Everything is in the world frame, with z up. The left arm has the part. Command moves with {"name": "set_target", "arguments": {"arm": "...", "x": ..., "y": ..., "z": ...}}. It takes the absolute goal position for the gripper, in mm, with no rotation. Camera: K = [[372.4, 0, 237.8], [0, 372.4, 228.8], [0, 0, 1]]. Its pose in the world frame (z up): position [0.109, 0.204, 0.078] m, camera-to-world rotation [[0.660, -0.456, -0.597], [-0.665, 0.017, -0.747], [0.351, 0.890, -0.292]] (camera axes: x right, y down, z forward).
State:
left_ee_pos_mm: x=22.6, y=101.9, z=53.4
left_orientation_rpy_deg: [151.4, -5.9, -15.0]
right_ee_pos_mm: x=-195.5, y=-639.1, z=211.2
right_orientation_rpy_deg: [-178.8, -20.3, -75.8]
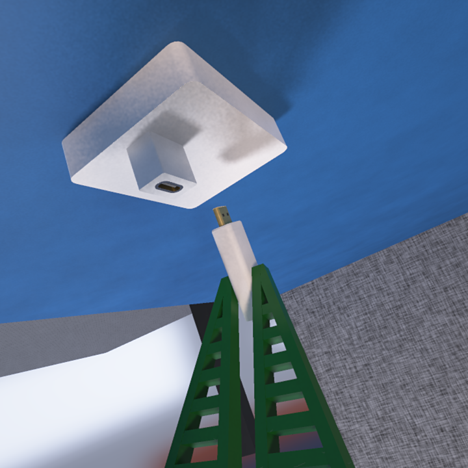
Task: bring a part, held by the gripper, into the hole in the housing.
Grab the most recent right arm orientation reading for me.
[-178.8, -20.3, -75.8]

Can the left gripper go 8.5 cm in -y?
{"name": "set_target", "arguments": {"arm": "left", "x": 22.6, "y": 16.9, "z": 53.4}}
